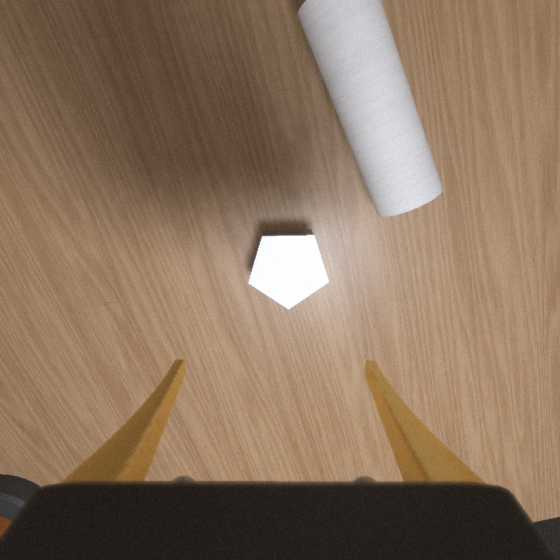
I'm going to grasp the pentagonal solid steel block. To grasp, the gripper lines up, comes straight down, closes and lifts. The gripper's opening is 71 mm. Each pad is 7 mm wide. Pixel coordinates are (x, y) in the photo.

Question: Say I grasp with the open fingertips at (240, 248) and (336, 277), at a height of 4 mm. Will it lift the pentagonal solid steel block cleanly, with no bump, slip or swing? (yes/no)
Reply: yes
